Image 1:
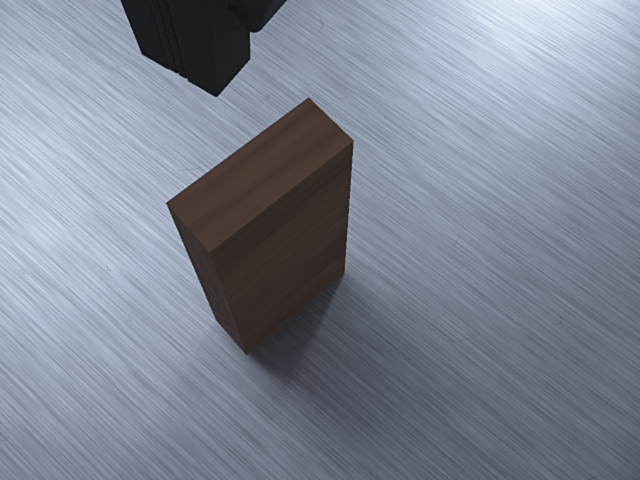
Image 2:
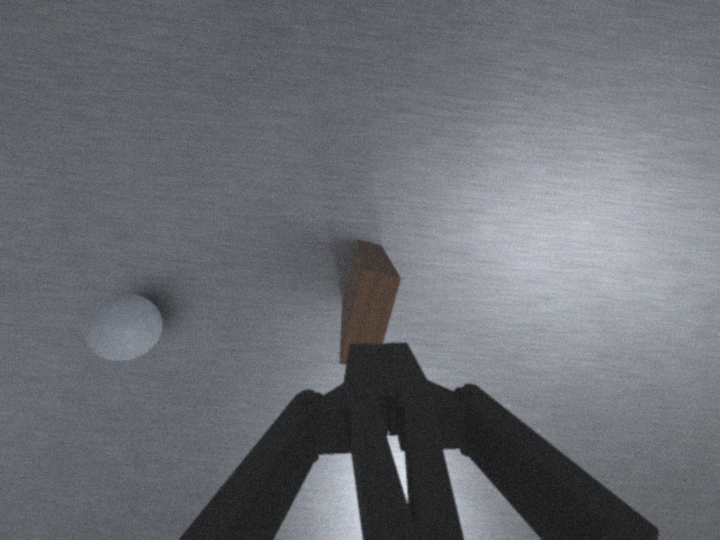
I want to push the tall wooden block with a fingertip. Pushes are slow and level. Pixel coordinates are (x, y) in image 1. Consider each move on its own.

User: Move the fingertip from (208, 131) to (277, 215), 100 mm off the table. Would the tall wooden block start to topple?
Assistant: Yes

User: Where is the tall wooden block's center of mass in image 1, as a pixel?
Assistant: (273, 245)

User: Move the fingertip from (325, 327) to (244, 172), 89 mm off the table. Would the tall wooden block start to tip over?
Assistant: Yes
